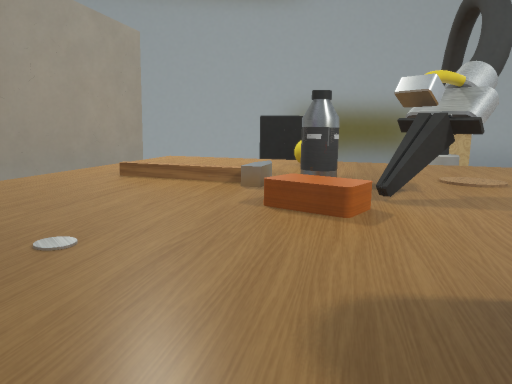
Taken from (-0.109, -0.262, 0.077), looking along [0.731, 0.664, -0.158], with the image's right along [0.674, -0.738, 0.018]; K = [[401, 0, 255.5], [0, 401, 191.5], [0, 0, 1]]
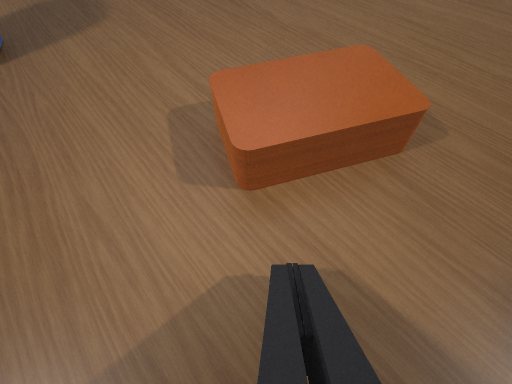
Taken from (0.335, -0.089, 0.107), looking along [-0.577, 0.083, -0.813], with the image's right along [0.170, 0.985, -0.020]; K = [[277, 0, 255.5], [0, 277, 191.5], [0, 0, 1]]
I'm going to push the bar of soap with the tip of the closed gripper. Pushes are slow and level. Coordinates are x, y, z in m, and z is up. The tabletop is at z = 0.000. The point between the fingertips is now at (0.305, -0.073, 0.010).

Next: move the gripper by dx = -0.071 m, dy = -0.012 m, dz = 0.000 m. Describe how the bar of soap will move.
It slides, and turns clockwise by about 20° (seen from above).
